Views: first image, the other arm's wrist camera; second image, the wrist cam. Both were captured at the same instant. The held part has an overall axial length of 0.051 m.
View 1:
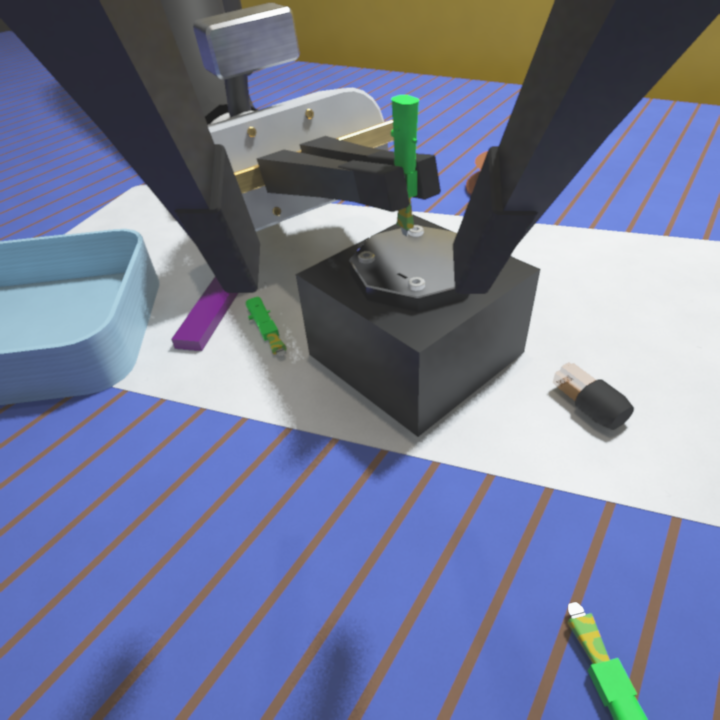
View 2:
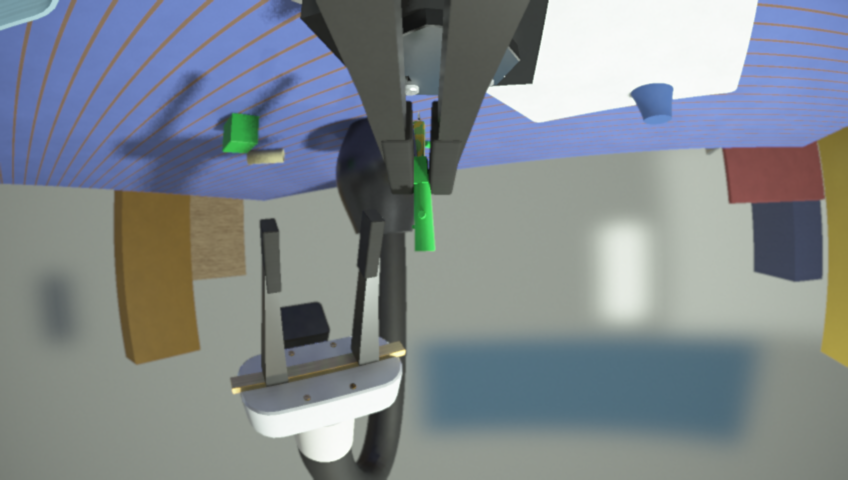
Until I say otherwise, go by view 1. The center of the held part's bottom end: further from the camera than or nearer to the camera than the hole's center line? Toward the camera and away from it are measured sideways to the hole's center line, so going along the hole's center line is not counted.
further

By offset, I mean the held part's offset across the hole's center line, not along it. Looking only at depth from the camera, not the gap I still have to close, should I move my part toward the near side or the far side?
Toward the near side.

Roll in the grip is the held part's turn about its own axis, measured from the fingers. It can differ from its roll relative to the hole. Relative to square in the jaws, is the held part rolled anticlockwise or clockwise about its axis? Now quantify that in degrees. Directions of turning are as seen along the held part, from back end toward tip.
Hard to tell from this view: probably between 19° clockwise and 14° anticlockwise. A closer look or another angle would help.

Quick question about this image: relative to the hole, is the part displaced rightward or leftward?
It's displaced rightward.

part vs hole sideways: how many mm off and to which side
1.2 mm, right

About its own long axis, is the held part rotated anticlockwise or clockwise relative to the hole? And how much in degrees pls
Unclear from this view: probably between 22° clockwise and 11° anticlockwise. I'd look again from closer, or from another side.
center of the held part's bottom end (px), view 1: (404, 235)
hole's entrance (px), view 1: (402, 275)
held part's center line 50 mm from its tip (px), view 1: (405, 103)
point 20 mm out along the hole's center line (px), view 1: (401, 232)
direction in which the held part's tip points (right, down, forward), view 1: [0.06, 0.72, 0.69]
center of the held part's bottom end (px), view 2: (418, 112)
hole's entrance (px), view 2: (408, 78)
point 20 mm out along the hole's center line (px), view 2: (410, 125)
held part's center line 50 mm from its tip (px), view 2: (424, 247)
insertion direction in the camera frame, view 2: [-0.05, -1.00, 0.01]
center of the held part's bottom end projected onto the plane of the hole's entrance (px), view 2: (417, 74)
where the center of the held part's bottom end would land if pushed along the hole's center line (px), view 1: (405, 269)

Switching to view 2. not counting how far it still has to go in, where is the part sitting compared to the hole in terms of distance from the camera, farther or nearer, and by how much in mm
nearer, 3.2 mm

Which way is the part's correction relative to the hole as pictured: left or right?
Left
